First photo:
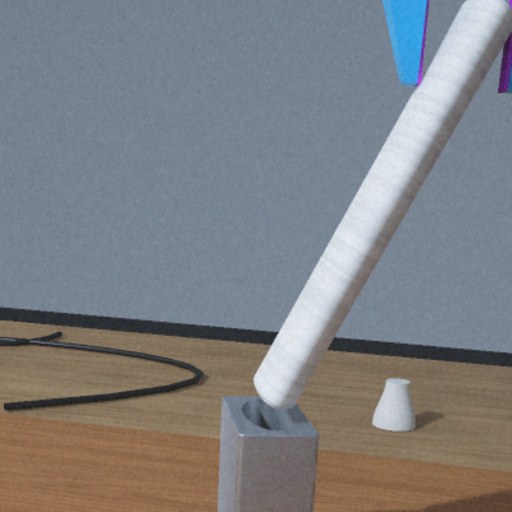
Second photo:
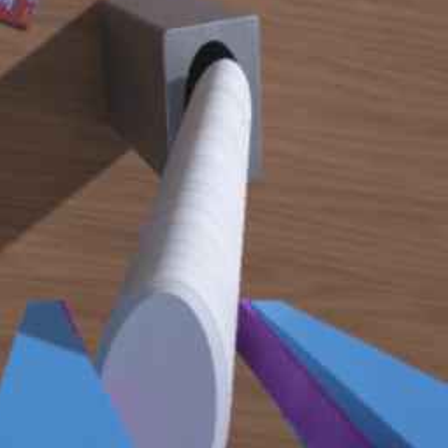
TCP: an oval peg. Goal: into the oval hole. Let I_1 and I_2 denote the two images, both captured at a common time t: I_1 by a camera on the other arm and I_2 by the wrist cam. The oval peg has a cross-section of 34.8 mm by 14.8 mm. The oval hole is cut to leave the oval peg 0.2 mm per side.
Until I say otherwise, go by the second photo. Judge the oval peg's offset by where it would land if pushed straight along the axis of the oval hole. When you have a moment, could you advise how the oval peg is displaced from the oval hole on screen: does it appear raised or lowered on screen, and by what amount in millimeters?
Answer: Lowered, 3.3 mm
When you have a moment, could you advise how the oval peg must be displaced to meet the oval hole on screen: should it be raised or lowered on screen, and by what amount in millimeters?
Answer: Raised, 3.3 mm
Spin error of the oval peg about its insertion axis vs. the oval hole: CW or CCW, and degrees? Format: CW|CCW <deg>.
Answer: CW 10
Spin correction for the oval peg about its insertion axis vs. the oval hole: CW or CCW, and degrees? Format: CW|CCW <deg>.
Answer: CCW 10
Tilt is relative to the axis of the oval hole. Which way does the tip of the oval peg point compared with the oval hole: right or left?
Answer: Right
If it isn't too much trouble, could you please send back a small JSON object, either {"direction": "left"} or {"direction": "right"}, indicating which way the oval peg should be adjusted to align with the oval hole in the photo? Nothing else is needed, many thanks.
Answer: {"direction": "right"}
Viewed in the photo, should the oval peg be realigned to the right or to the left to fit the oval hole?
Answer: Right
